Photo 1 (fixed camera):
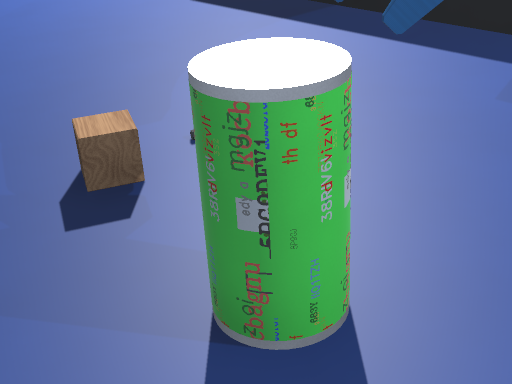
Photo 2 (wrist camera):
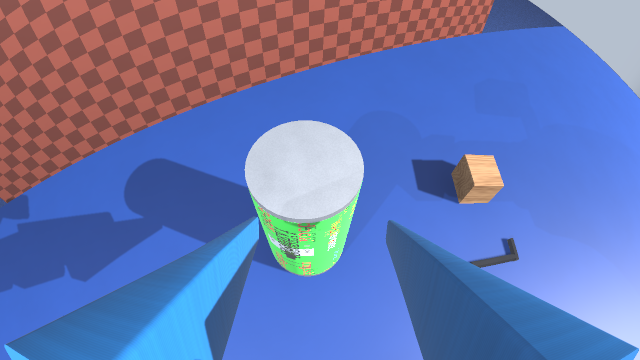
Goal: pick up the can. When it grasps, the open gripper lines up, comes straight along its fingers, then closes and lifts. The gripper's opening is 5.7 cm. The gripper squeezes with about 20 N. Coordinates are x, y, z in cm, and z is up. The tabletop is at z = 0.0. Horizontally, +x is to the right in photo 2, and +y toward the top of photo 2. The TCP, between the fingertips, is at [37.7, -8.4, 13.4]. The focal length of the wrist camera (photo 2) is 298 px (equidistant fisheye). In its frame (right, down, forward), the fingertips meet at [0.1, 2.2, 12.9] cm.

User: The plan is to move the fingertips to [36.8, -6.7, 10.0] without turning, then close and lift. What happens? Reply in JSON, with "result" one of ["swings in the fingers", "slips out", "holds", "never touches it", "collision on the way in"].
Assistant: {"result": "slips out"}

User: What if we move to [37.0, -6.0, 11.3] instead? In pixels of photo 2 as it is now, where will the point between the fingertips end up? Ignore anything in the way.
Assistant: [307, 202]

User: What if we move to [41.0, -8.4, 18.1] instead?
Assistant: [428, 172]

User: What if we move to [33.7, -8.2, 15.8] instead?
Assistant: [219, 199]

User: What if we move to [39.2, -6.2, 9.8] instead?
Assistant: [345, 218]

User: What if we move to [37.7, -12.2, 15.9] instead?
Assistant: [326, 308]

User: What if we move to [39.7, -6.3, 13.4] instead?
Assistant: [364, 188]

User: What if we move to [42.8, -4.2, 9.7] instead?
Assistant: [400, 189]
